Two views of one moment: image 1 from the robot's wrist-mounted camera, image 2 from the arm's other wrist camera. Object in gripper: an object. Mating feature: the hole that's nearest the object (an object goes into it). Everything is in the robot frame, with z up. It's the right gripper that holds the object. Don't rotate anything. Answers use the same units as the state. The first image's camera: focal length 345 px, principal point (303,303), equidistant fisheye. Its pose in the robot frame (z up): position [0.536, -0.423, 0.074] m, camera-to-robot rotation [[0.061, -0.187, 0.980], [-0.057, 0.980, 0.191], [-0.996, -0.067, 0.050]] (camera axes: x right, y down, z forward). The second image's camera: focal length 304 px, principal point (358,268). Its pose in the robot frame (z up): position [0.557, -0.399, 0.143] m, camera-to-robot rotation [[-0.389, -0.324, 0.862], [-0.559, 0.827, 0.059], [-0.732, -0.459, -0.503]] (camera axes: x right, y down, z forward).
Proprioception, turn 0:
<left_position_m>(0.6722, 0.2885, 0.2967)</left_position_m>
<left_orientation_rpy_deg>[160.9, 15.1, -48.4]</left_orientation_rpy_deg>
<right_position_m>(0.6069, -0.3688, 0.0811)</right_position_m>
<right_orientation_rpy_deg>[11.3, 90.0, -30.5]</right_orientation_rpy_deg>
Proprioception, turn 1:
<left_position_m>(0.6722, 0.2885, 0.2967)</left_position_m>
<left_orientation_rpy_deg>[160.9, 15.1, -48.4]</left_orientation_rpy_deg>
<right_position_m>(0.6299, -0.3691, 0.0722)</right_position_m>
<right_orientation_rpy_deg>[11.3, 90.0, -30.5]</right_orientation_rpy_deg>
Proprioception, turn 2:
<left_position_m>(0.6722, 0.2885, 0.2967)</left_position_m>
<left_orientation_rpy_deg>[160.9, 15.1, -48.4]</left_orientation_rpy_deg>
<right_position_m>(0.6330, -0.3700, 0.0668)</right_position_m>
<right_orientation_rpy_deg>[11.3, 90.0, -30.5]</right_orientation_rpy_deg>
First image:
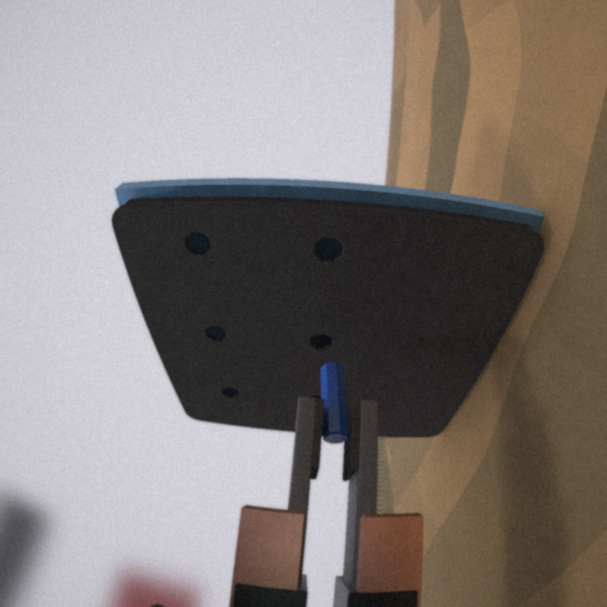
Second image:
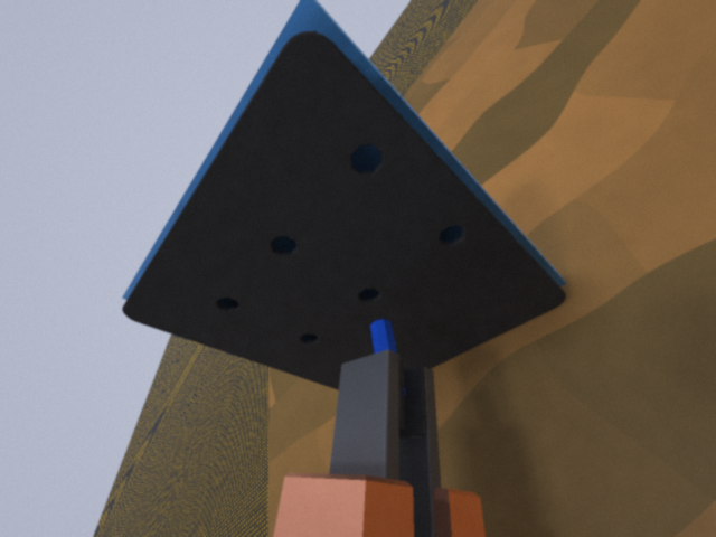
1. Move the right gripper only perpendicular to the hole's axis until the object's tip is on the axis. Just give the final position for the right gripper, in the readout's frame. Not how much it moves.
(0.6333, -0.3695, 0.0710)
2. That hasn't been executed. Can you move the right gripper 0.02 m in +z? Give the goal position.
(0.6330, -0.3700, 0.0868)
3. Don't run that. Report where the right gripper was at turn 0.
(0.6069, -0.3688, 0.0811)
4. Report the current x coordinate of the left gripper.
0.6722
